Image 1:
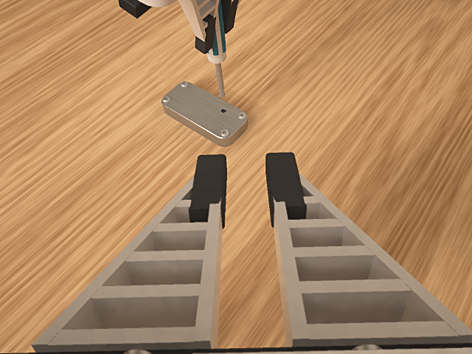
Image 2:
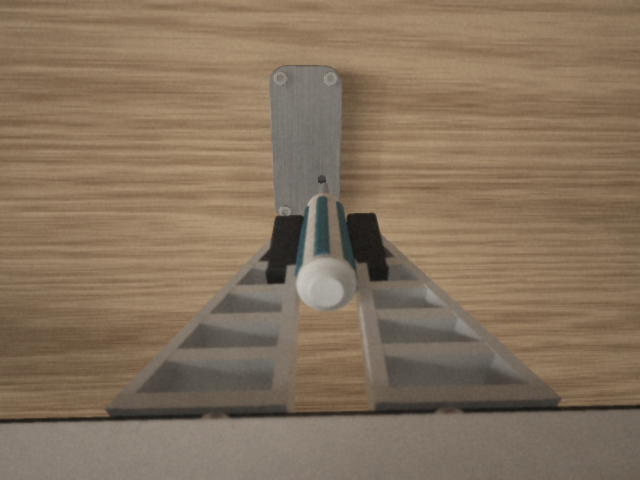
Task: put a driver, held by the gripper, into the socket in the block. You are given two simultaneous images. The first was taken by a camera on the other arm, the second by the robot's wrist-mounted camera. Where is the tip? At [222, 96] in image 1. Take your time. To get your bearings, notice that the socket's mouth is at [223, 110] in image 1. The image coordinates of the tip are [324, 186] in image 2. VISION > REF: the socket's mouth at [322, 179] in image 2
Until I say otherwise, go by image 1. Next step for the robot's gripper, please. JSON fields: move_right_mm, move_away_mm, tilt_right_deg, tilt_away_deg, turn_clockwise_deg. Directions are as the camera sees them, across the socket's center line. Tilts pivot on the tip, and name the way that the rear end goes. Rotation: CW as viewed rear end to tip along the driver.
{"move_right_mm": 0.0, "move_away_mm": 0.0, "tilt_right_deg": 2, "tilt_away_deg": 2, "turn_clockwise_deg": 2}
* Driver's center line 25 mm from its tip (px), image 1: [219, 71]
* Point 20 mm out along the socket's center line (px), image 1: [222, 91]
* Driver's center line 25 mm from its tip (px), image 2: [324, 201]
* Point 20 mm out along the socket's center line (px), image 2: [324, 188]
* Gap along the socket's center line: 15.5 mm
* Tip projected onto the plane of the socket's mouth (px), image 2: [322, 179]
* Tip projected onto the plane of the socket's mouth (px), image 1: [223, 110]
